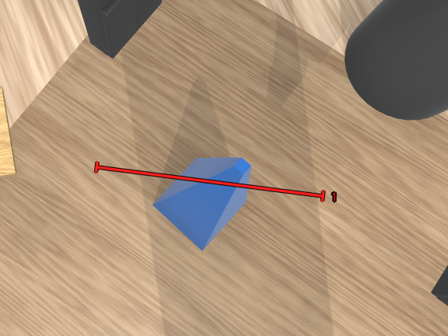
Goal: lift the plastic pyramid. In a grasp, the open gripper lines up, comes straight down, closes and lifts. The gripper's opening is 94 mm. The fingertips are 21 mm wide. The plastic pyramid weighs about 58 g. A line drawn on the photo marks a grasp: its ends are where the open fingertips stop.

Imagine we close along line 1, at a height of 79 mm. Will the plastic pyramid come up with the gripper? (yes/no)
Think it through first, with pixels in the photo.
Open fingertips: (96, 167) and (322, 196)
Way in: clear.
The fingers overlap it by 24 mm from their tips.
Width at the pads: 18 mm
Once gripped, the pads press on it about 15° from head-on.
Weight: about 58 g
Center of mass: (207, 196), 0 mm horizontally from the middle of where it's gripped
The pads can hold that.
Answer: yes
